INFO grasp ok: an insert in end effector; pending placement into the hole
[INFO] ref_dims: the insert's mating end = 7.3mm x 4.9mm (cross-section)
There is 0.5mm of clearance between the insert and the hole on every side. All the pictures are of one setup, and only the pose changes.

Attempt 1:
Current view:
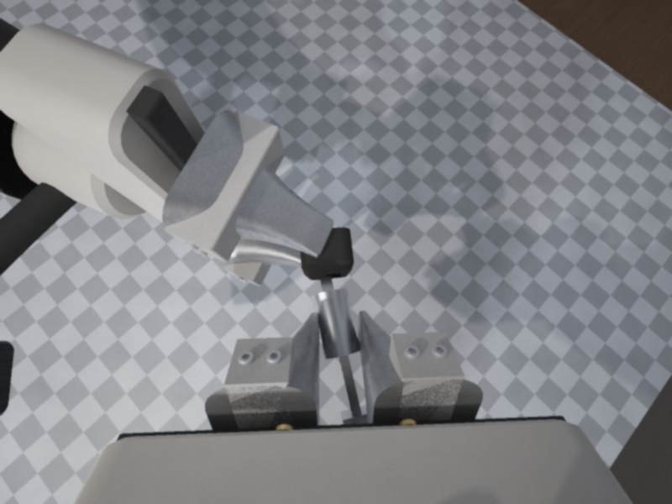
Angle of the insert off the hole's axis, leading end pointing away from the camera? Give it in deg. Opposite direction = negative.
-3

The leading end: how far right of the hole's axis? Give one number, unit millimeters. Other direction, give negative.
-3.7

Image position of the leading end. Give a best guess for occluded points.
(325, 278)

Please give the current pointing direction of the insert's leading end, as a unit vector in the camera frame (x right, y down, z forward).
[-0.23, -0.95, 0.19]

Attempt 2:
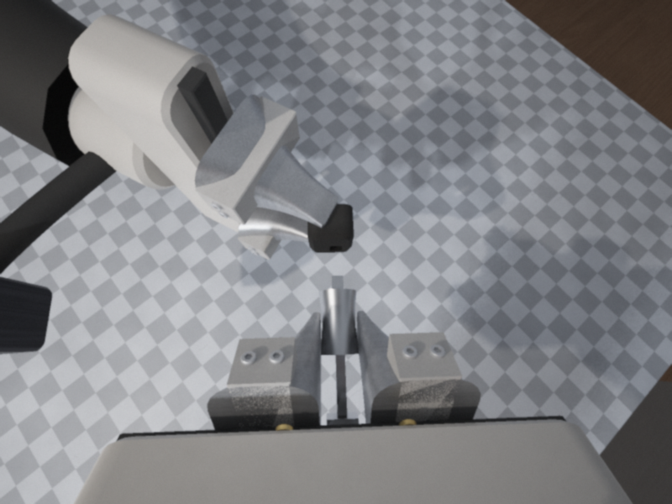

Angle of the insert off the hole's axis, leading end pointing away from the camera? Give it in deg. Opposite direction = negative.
0

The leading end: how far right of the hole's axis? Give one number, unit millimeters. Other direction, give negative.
0.2

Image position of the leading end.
(337, 277)

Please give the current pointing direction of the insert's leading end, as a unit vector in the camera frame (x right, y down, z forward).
[-0.03, -0.96, 0.28]

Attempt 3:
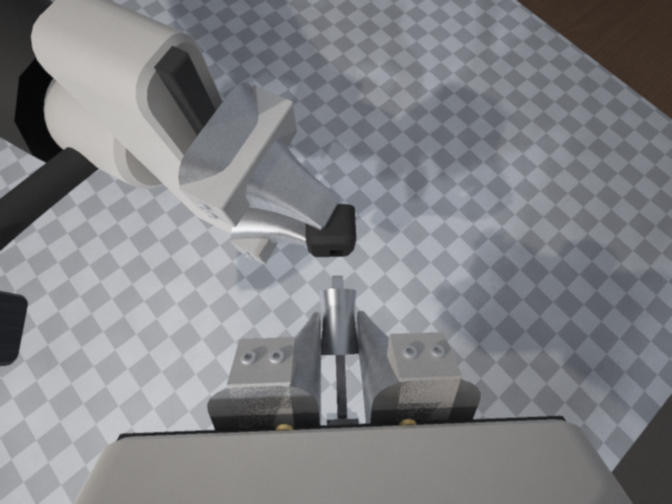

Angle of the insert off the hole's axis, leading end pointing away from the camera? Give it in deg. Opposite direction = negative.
0

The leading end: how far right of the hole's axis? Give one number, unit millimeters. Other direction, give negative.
0.0

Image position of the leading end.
(337, 277)

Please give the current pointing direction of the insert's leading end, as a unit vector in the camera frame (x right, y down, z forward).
[-0.03, -0.96, 0.28]
